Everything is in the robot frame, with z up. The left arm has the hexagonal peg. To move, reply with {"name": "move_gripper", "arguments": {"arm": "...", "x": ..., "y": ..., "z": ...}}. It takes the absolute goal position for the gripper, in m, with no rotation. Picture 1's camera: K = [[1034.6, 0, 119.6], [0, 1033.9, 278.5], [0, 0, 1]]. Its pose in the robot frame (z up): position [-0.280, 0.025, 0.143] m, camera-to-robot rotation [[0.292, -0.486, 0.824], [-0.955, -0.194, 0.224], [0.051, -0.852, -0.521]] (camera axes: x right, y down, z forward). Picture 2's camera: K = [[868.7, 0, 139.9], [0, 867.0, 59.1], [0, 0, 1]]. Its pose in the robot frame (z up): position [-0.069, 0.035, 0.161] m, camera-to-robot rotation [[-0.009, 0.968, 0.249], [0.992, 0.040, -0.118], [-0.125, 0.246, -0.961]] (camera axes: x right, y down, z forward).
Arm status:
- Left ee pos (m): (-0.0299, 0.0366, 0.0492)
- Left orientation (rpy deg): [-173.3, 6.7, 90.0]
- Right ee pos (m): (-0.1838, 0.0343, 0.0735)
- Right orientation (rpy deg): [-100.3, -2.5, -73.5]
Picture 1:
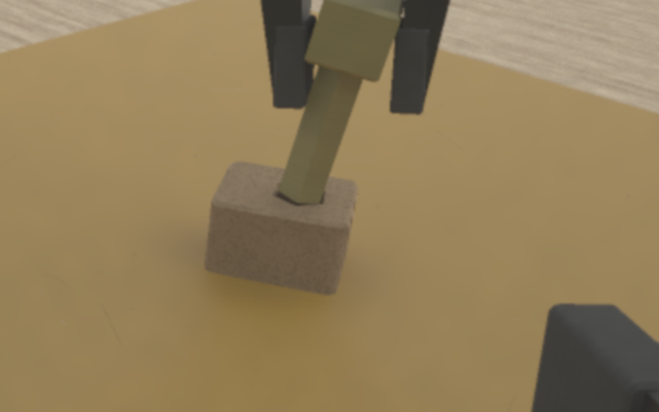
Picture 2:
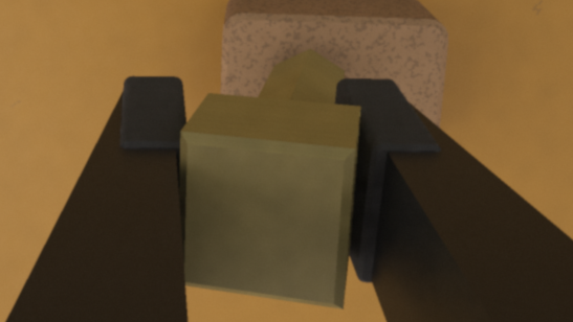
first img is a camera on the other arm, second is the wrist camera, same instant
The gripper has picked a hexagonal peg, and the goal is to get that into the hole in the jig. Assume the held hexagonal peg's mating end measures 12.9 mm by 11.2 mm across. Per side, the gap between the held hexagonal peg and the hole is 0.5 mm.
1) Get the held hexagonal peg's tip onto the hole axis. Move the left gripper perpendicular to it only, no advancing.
{"name": "move_gripper", "arguments": {"arm": "left", "x": -0.0272, "y": 0.0369, "z": 0.0492}}
